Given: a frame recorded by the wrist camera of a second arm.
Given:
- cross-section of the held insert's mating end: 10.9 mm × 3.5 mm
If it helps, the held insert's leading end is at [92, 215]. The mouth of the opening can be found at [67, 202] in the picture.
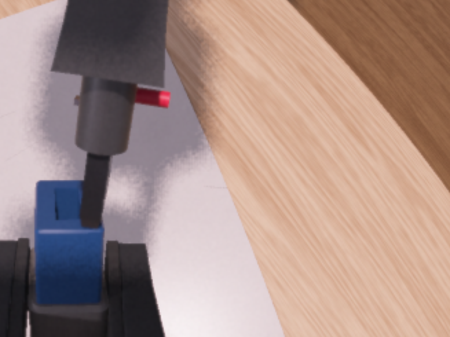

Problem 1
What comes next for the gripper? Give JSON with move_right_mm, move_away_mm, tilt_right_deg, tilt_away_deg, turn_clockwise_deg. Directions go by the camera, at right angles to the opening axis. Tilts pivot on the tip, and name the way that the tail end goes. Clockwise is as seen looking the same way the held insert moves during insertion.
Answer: {"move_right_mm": -4.4, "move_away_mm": 4.9, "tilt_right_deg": -5, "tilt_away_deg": 0, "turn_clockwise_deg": -12}
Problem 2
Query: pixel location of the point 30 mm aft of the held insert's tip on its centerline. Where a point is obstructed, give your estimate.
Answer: [116, 40]
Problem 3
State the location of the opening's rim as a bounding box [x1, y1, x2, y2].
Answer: [54, 187, 81, 219]
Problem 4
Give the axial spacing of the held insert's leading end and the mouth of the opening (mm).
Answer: 0.3 mm
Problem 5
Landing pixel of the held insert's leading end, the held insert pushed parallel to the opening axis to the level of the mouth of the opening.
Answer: [92, 217]
